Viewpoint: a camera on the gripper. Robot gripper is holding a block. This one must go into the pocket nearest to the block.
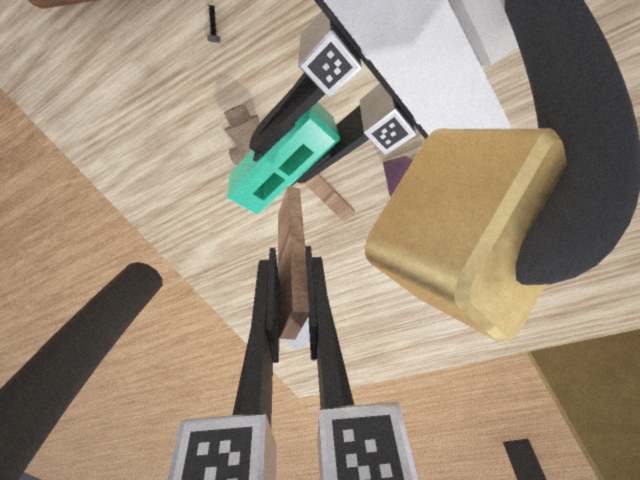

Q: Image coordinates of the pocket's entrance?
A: (295, 160)
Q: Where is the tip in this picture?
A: (288, 201)
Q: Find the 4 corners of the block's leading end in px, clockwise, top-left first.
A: (287, 185), (299, 188), (289, 216), (278, 214)
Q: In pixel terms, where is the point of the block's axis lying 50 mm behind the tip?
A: (292, 292)
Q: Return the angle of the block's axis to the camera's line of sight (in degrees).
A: 36.8°
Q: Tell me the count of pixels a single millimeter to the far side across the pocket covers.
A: 1.8
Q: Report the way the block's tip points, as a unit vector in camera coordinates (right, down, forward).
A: [-0.10, -0.69, 0.71]
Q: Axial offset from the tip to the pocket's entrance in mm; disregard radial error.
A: 24 mm
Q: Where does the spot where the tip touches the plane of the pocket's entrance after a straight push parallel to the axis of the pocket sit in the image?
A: (286, 169)
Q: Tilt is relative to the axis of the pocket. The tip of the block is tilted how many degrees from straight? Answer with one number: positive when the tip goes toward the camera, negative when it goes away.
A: -4.4°
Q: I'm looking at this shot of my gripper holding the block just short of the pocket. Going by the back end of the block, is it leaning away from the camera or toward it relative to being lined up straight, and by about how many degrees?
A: Toward the camera, 4.4°
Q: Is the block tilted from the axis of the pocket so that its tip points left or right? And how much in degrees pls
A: right, 0.6°
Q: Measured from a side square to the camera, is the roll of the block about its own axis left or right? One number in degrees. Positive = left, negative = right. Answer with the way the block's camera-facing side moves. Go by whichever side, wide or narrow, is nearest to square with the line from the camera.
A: -17.5
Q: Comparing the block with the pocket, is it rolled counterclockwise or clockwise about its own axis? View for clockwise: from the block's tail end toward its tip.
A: counterclockwise
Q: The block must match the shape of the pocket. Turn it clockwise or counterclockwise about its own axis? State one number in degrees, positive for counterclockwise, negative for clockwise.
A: -25.4
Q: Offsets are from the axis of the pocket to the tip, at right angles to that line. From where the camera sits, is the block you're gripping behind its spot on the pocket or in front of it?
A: Behind
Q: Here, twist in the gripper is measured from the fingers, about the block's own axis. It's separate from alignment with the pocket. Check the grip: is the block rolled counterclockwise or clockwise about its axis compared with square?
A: clockwise
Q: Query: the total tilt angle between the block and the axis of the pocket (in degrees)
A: 4.4°
